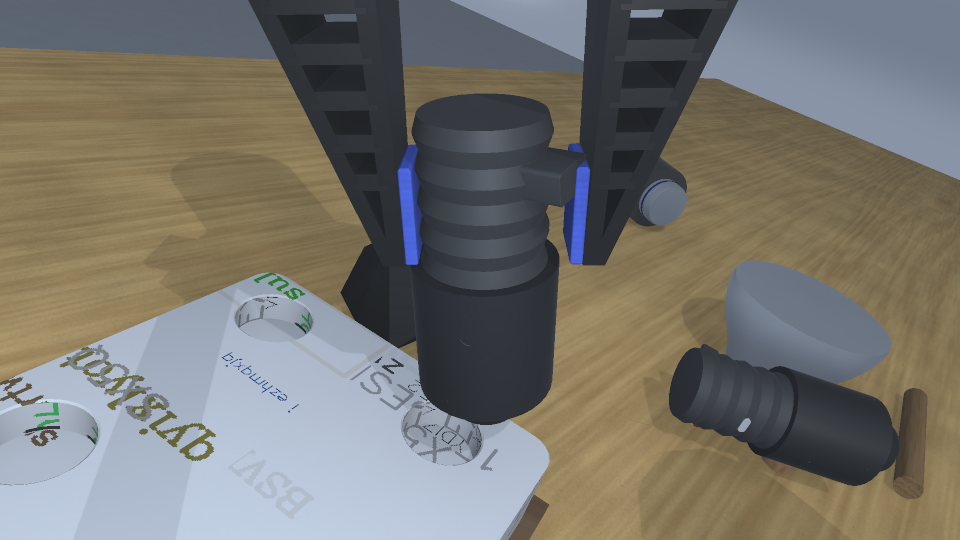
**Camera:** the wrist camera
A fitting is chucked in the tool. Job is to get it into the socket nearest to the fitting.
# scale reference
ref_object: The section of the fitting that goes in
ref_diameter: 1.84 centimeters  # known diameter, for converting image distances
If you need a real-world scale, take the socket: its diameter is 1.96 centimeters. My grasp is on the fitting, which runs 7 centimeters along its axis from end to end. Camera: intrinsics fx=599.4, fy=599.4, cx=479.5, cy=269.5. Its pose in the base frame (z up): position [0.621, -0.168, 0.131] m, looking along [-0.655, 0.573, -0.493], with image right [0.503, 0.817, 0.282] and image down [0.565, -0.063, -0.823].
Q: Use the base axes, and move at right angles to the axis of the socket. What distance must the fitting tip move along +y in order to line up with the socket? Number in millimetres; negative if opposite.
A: -9.9
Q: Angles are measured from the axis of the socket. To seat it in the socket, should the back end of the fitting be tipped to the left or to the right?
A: right
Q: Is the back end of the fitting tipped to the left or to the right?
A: left
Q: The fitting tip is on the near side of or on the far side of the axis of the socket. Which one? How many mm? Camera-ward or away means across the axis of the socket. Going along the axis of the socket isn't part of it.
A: Far side, 6.9 mm
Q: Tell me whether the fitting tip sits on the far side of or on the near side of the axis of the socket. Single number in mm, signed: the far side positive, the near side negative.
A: 6.9
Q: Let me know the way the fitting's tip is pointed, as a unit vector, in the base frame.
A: [0.16, 0.25, -0.95]
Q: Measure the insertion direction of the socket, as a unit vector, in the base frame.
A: [0.00, 0.00, -1.00]
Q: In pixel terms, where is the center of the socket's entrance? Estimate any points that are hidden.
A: [442, 430]
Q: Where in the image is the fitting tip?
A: [486, 400]
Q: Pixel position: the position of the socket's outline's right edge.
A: [481, 446]
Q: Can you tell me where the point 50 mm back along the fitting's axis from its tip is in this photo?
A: [483, 211]
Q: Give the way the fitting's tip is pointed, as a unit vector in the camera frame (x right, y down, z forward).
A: [0.02, 0.86, 0.51]
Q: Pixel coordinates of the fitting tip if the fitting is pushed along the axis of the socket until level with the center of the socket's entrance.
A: [477, 422]
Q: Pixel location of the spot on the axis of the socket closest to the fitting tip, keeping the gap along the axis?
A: [451, 407]
